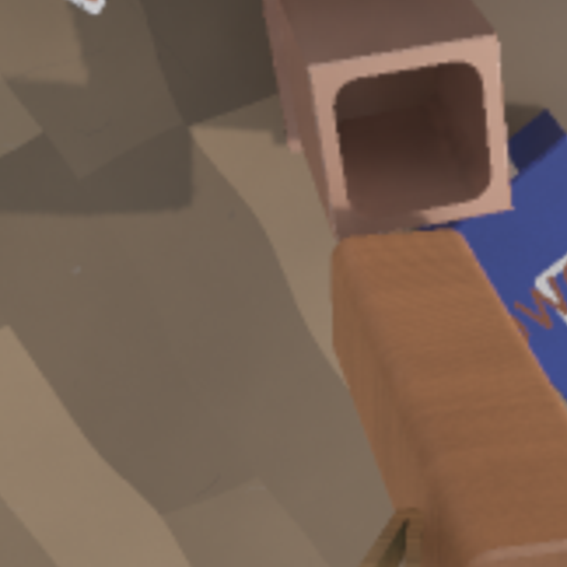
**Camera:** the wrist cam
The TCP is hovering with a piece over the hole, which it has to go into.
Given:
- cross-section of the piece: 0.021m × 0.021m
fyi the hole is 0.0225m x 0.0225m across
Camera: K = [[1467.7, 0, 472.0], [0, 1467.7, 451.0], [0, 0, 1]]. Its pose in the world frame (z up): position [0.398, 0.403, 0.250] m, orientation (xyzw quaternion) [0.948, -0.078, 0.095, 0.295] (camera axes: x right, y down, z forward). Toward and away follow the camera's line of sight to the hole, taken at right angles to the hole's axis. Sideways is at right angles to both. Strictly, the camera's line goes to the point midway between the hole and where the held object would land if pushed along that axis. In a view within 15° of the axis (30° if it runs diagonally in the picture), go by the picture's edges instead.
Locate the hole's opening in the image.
(414, 142)
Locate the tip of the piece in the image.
(397, 293)
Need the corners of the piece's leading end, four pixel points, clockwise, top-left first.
(335, 240), (460, 231), (456, 342), (336, 353)
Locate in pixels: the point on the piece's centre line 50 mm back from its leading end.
(482, 469)
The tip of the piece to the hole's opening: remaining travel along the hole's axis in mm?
5.0 mm
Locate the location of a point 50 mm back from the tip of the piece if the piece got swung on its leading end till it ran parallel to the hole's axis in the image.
(470, 472)
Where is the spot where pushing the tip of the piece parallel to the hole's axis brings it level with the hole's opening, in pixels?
(391, 278)
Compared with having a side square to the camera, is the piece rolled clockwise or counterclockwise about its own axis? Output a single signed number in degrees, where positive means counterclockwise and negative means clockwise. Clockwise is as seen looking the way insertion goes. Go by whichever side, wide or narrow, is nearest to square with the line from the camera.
-23
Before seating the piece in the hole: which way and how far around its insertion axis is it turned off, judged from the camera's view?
clockwise 8°
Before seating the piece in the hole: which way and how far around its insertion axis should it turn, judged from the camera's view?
counterclockwise 8°
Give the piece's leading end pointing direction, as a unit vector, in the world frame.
[-0.03, 0.00, -1.00]
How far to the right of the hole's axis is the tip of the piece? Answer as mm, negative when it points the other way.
-11.8
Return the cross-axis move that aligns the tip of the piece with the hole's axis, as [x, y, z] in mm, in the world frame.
[6.2, 21.8, 0.0]
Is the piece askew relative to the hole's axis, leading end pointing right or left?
left
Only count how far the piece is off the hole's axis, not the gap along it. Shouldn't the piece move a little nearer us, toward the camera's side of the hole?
Yes
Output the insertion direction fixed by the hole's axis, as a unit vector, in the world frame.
[0.00, 0.00, -1.00]
